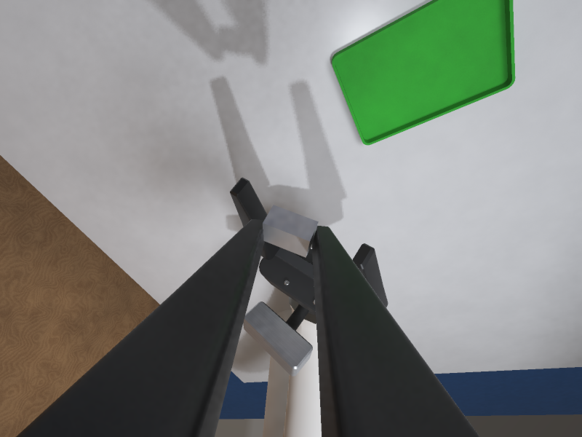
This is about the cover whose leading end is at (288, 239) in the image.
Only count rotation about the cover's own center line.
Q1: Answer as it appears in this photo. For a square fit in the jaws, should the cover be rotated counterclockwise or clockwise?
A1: Counterclockwise
